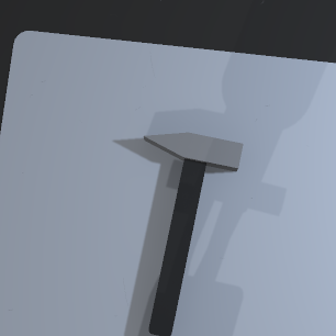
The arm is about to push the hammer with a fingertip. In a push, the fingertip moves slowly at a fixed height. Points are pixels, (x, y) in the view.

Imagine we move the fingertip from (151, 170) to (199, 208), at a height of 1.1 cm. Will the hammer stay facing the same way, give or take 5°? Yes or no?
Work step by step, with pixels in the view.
In the view, it goes mostly right.
The center of mass is at (198, 160).
The push's line passes below the center of mass.
Pushing right, below the center of mass, turns it counterclockwise.
Answer: No
